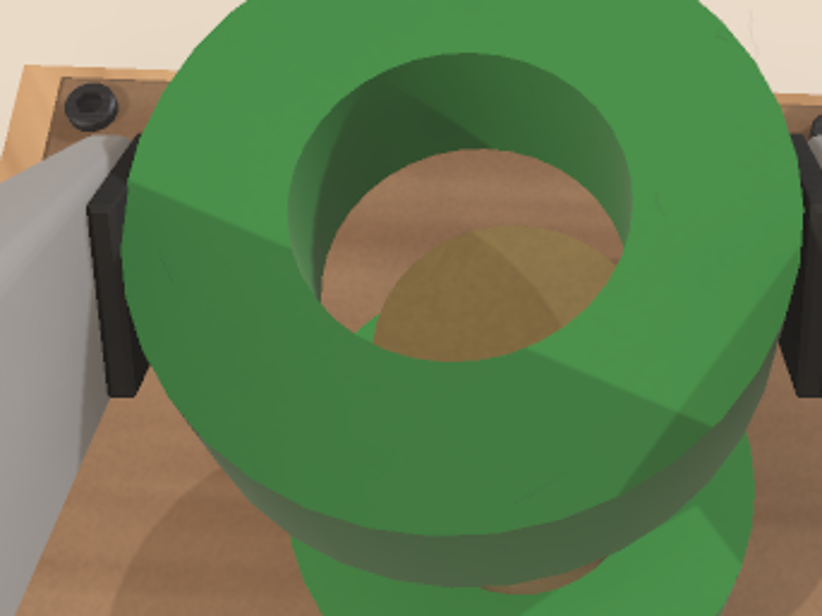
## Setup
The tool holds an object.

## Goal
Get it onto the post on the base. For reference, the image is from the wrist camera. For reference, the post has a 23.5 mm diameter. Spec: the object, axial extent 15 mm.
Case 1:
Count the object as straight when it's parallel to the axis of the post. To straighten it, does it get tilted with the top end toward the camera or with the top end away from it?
Top away
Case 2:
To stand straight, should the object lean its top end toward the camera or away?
away
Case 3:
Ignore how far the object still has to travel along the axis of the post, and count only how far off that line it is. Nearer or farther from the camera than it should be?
farther
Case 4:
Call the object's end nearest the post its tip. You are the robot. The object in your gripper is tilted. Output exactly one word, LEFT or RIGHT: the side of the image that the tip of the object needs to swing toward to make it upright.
LEFT
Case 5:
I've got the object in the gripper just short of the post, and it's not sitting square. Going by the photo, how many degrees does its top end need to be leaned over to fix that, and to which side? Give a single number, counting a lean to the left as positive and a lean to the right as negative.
-2°
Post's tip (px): [512, 349]
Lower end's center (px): [474, 284]
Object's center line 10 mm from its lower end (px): [464, 228]
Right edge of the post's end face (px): [651, 337]
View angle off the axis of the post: 23 degrees
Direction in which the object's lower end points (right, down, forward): [0.05, 0.44, 0.90]
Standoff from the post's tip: 9.1 mm
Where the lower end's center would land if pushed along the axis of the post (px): [479, 330]
